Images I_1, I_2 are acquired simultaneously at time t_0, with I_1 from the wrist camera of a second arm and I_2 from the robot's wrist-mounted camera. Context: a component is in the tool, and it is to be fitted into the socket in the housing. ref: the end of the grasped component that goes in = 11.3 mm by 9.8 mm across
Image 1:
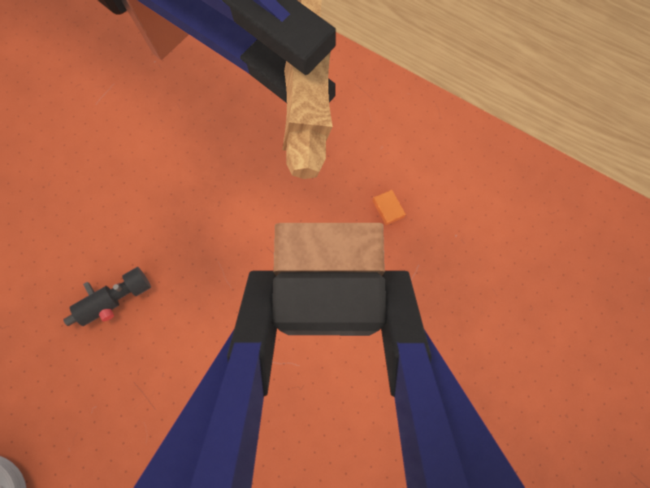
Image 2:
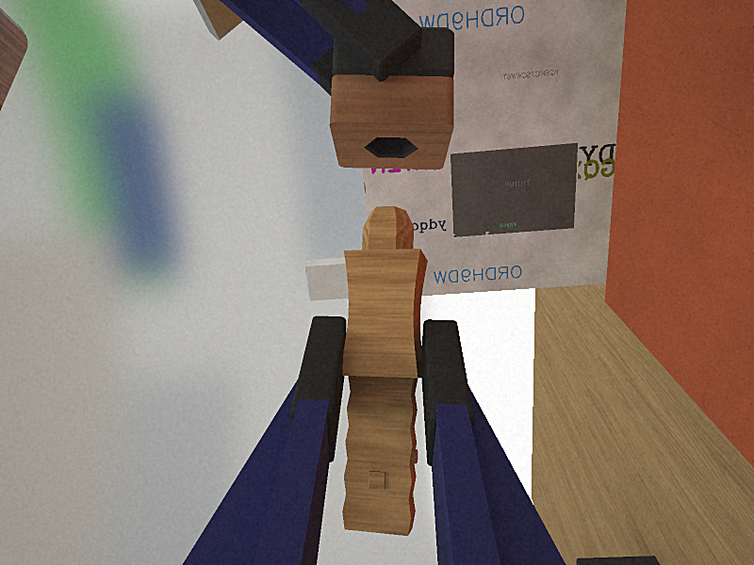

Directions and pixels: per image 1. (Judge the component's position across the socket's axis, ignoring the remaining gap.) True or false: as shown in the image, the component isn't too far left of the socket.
False
